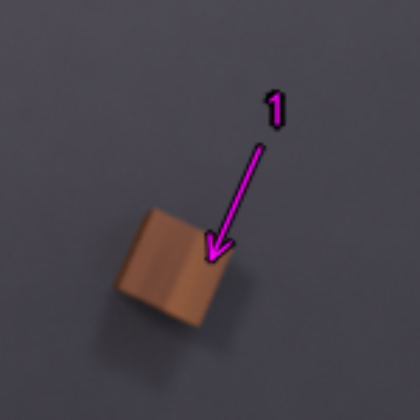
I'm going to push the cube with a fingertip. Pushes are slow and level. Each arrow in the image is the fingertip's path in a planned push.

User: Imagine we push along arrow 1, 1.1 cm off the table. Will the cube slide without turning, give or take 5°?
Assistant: No

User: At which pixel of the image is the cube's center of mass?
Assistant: (171, 267)
